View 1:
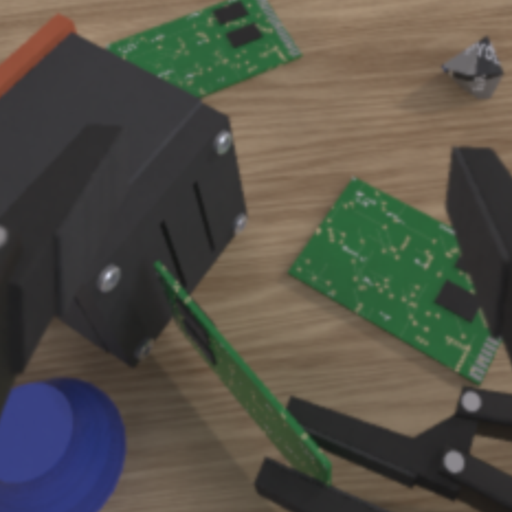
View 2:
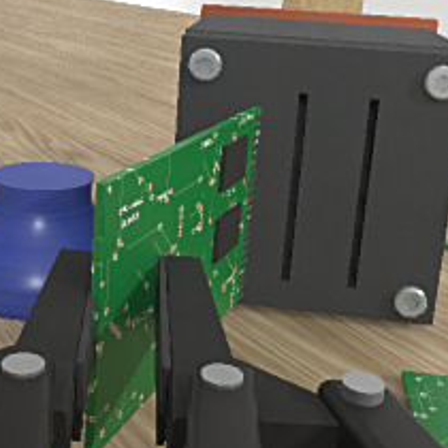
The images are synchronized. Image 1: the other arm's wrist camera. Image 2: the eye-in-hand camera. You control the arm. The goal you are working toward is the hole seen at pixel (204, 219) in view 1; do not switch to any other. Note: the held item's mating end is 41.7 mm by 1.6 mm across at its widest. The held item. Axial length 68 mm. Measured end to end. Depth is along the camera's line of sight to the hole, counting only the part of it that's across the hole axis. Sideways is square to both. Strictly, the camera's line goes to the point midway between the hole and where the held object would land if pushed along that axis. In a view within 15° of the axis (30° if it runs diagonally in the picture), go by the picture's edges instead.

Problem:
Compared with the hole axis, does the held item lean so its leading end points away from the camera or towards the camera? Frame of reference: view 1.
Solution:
Away

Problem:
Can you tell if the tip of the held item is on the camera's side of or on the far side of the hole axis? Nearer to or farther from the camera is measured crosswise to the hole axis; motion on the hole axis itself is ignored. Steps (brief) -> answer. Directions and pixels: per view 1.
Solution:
View 1: leading end at (167, 295), hole at (204, 219)
View 2: leading end at (248, 203), hole at (362, 196)
Let g be the gap along the axis, d the offset away from view 1's camera, and s the offset downward in view 1
s ≈ 23.5 mm
In view 1 it looks 2.1 mm out along the axis: 0.92 g + 0.39 d - 0.02 s = 2.1
In view 2 it looks -4.5 mm out along the axis: 0.29 g + 0.95 d - 0.07 s = -4.5
Solving: g = 4.7 mm, d = -4.4 mm
Answer: Camera's side

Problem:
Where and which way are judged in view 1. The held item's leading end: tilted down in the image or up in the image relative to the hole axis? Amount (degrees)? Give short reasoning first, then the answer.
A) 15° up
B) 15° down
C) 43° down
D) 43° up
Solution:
Leading end at (167, 295)
50 mm back along its center line: (283, 433)
If it were straight, that would be at (317, 391)
The difference has a component of 52.3 px down in the image
At about 4.16 px/mm, that's 52.3 / 4.16 = 12.6 mm
Its tail end leans asin(12.6 / 50) = 15° that way, so its leading end points up in the image
Answer: A

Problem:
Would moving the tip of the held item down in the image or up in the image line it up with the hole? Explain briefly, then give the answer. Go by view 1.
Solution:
Leading end at (167, 295), hole at (204, 219)
Gap along the axis ≈ 4.6 mm
Pushed straight in, it lands at (155, 287)
Its miss has a component of 83.9 px down in the image
Scale that way ≈ 3.57 px/mm
Offset = 83.9 / 3.57 = 23.5 mm
Answer: Up

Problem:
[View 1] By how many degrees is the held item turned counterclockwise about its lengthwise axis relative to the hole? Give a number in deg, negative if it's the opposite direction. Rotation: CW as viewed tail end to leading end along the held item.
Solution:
-1

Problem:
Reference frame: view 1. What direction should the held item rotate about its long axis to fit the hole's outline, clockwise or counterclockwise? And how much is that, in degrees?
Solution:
1° counterclockwise

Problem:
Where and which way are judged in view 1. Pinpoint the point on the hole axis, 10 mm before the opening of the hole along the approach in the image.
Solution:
(231, 235)

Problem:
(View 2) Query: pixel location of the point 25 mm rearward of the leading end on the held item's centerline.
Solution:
(205, 238)

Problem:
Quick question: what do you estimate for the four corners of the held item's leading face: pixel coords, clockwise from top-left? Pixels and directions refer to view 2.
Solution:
(254, 107), (261, 108), (242, 294), (235, 292)

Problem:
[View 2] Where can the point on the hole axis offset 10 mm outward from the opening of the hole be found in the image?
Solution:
(366, 210)

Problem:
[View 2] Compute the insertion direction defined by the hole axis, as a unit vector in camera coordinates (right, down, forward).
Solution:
[0.16, -0.25, 0.95]

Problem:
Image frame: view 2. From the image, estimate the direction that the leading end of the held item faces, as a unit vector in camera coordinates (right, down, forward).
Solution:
[0.42, -0.22, 0.88]

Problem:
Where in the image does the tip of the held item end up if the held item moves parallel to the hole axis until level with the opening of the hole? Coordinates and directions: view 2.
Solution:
(249, 197)

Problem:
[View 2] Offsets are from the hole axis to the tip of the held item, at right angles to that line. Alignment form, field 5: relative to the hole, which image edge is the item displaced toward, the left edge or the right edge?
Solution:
Left edge

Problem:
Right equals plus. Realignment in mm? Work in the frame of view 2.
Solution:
23.9 mm

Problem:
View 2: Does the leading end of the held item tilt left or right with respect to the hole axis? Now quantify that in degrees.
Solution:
15° right

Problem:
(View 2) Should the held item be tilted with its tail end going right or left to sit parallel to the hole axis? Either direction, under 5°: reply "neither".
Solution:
Right
